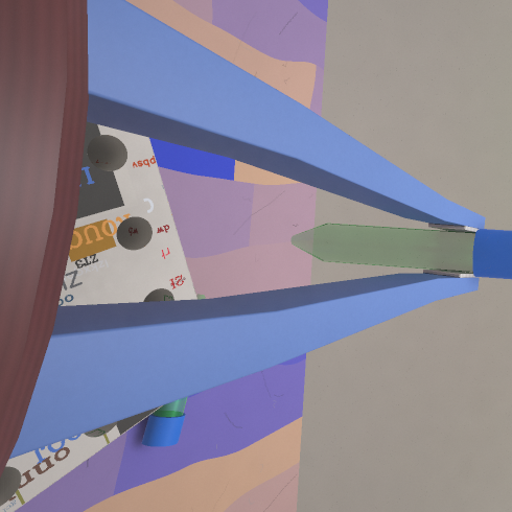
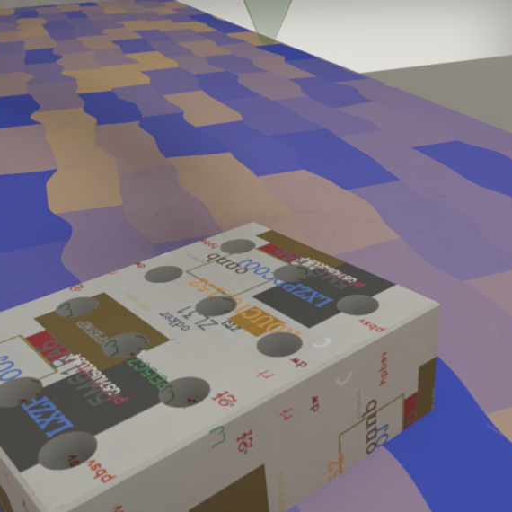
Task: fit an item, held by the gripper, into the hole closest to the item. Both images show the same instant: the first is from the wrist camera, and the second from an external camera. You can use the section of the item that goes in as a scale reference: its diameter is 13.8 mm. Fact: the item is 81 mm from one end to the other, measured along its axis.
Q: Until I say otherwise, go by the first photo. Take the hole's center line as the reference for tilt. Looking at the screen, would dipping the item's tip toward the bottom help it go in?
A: No

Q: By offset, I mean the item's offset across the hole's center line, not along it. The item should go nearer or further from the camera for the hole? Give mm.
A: Further, 5.2 mm.

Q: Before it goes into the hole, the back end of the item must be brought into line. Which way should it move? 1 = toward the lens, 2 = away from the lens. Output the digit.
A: 1

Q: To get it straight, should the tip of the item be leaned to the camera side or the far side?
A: Lean it 11° to the far side.

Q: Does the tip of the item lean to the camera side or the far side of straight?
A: It leans to the camera side, by 11°.

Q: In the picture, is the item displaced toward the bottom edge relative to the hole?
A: No

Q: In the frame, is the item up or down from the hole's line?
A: It's up from the line in the frame.

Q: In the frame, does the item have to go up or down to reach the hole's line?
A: It has to go down in the frame.
